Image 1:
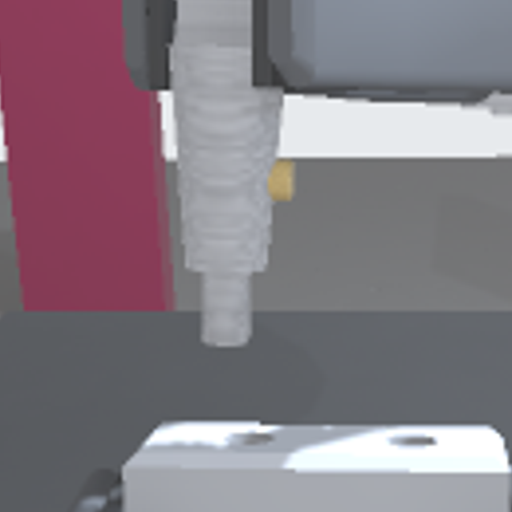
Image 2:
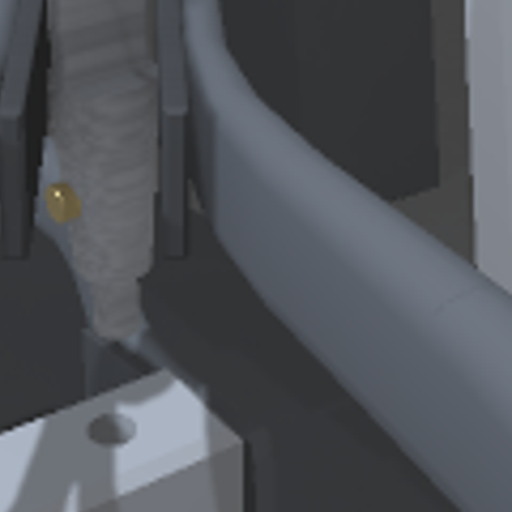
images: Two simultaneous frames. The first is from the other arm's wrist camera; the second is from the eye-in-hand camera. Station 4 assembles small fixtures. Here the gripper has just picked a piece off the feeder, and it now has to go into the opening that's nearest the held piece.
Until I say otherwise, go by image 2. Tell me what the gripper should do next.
Tilt the piece's back end 2.3° to the right, pivoting on its tip. Shift the piece 0.8 mm to the left and 2.8 mm toward the viewer. Then slide it straight in.
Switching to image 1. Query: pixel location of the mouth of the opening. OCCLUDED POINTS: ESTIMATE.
(249, 438)
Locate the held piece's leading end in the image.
(225, 341)
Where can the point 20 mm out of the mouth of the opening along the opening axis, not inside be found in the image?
(247, 251)
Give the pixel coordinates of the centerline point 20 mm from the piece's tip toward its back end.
(227, 147)
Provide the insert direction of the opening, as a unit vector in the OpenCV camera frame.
[0.00, 0.99, 0.17]
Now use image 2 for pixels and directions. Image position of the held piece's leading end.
(117, 326)
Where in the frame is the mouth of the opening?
(112, 429)
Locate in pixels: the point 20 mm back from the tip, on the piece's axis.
(107, 159)
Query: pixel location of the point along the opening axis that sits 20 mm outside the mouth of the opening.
(109, 266)
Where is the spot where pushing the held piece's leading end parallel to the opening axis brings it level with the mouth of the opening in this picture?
(119, 412)
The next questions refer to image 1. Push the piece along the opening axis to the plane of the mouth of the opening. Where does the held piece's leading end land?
(226, 442)
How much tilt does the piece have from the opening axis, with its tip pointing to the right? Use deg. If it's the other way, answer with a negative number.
-1.4
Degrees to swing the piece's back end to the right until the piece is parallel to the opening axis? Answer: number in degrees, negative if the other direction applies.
-1.4
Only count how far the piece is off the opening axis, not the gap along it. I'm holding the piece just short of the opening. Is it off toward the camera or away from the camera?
It's off toward the camera.
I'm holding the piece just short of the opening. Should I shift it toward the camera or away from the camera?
I should shift it away from the camera.
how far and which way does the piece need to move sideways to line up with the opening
2.3 mm right
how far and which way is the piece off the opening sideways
2.3 mm left
